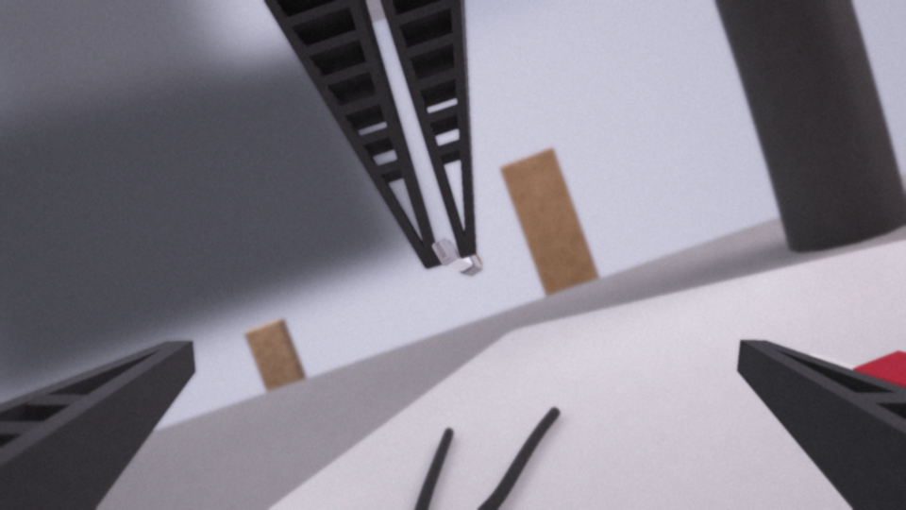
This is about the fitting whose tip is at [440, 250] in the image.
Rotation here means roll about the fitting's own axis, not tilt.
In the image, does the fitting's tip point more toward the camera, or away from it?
Toward
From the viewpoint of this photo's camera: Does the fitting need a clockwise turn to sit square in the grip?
Yes
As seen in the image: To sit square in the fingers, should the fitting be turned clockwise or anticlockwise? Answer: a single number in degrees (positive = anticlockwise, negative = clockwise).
-13
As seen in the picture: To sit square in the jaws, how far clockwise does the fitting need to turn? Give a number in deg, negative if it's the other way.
+13
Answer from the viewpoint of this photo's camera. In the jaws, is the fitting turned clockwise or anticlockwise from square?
Anticlockwise
